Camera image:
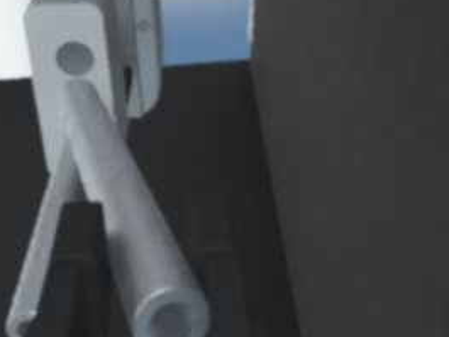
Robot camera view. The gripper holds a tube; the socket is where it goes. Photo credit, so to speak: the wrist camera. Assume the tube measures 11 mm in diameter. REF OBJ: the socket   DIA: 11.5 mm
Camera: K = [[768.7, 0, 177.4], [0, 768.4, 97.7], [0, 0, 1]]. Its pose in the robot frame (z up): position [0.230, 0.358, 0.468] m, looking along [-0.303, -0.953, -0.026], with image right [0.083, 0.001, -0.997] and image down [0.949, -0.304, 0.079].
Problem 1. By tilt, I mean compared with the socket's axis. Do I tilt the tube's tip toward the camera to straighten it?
Yes.
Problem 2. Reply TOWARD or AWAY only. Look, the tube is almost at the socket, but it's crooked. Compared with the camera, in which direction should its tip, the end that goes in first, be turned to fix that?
TOWARD
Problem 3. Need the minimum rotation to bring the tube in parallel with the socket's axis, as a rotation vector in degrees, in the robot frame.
[12, -11, -12]
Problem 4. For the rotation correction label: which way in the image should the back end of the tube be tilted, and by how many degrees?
Left, 11°
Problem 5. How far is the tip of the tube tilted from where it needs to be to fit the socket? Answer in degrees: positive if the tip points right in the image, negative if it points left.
-11°
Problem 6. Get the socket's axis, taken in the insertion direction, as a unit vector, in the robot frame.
[-0.73, -0.68, -0.09]
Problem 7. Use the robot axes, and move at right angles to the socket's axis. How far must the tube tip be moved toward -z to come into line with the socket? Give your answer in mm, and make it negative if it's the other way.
-4.0
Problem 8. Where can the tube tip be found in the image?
(77, 97)
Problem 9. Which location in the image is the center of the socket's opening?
(75, 59)
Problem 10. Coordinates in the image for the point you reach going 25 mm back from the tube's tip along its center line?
(89, 127)
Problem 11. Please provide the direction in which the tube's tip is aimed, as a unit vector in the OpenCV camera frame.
[-0.24, -0.28, 0.93]
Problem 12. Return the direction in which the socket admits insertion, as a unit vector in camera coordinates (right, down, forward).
[0.03, -0.49, 0.87]
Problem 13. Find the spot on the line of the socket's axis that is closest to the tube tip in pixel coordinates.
(62, 97)
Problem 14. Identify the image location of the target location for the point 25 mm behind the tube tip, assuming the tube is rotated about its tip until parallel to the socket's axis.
(62, 149)
